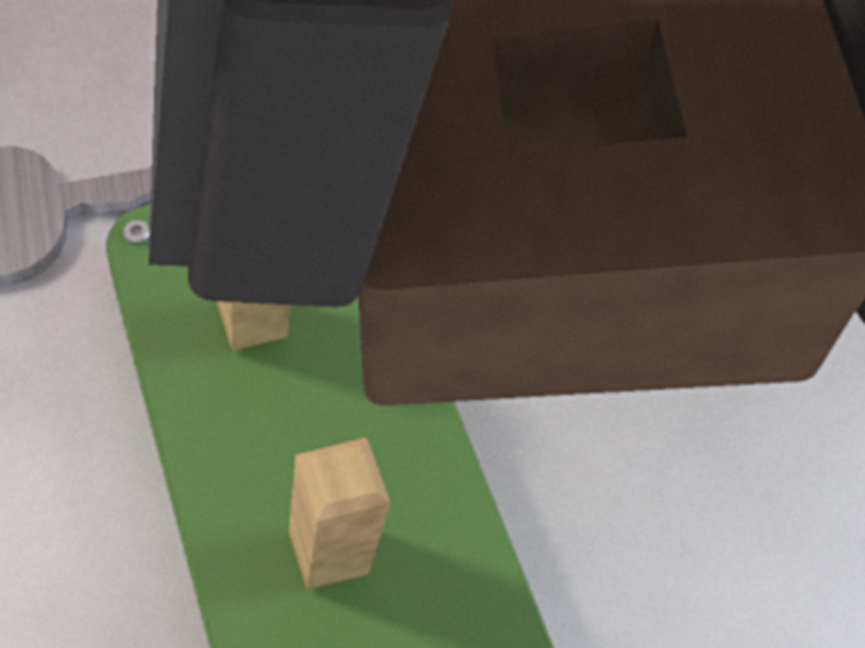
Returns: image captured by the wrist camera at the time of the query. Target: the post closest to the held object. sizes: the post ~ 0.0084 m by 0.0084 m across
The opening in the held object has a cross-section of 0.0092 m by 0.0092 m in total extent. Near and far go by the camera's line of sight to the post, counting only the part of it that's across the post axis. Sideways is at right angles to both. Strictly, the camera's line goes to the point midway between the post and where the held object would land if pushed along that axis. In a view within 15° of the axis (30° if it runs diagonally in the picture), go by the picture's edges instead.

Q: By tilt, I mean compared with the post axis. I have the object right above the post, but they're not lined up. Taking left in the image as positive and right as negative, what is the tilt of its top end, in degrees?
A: 7°
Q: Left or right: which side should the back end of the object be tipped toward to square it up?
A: Right
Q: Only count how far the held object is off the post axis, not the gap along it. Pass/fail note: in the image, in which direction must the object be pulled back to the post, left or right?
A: Left
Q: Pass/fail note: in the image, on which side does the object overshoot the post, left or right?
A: Right
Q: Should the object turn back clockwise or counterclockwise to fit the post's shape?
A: counterclockwise
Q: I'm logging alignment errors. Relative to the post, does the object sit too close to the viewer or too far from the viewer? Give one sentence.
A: It sits too close to the viewer.
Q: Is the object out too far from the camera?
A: No
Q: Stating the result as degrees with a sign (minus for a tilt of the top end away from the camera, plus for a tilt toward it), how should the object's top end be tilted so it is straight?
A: +2°
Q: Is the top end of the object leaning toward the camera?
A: No
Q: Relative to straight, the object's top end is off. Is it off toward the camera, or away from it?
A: away
